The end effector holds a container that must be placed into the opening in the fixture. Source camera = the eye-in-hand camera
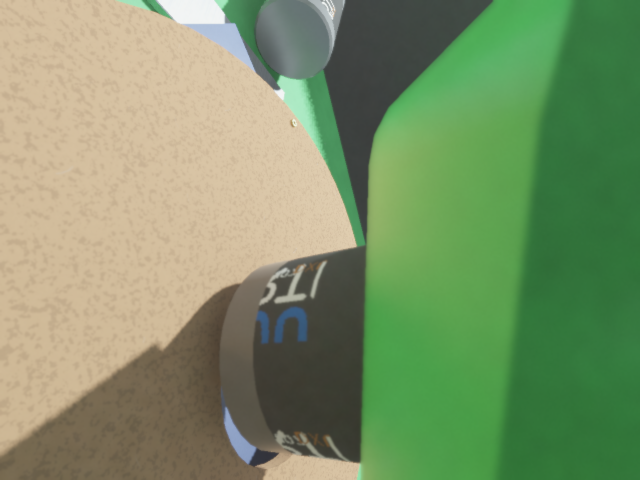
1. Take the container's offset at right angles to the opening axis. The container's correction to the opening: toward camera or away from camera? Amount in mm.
Away from camera, 17.1 mm.
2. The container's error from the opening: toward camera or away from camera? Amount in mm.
Toward camera, 17.1 mm.
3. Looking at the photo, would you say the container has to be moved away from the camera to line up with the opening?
Yes
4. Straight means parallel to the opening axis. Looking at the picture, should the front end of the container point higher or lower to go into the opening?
higher
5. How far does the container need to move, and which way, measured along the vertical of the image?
7.5 mm toward the bottom
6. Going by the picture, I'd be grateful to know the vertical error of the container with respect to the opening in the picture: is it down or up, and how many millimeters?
Up, 7.5 mm
